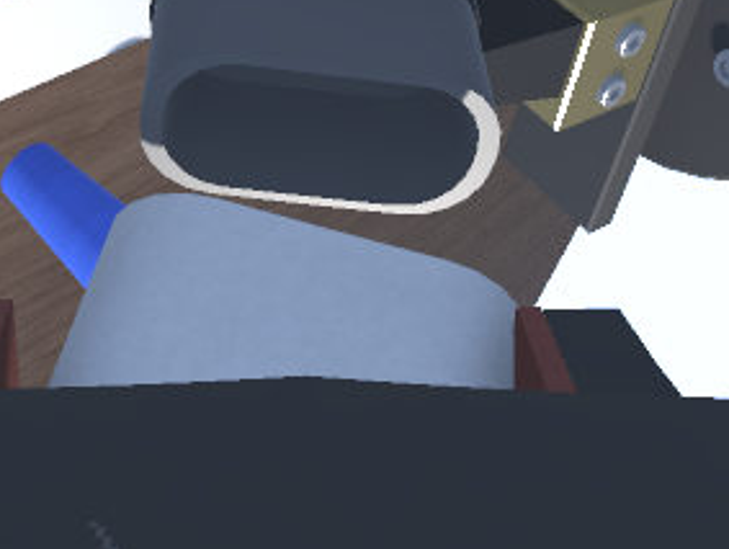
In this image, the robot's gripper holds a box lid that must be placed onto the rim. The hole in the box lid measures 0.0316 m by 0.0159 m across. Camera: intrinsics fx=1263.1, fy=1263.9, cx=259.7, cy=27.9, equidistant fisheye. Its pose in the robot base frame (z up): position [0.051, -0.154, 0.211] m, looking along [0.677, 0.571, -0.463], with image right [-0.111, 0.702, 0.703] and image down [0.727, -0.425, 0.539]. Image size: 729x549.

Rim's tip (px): (321, 138)
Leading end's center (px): (313, 293)
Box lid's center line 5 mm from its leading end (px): (300, 344)
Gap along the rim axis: 0.014 m
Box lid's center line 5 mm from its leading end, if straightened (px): (315, 340)
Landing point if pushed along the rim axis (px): (310, 179)
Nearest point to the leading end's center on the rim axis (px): (326, 251)
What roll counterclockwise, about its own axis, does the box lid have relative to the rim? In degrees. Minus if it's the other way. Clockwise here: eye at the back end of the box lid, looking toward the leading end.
-1
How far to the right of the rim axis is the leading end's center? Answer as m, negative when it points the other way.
-0.001
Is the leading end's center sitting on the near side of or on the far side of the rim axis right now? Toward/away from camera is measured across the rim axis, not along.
Far side
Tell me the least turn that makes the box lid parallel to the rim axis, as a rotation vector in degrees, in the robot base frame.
[-12, -6, -9]
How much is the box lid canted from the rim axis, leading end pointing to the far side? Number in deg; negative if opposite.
-8
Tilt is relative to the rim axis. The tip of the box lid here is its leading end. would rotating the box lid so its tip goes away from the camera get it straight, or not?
yes
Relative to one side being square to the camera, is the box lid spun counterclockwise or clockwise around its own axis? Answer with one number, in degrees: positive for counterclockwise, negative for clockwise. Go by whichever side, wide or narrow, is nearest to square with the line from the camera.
-2
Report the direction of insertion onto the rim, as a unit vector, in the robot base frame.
[0.15, 0.72, -0.68]
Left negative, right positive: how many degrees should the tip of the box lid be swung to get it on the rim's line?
-13°
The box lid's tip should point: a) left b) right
a
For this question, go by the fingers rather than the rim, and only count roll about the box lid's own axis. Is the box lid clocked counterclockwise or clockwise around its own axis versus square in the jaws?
Clockwise
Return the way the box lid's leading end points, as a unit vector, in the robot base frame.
[-0.03, 0.85, -0.52]
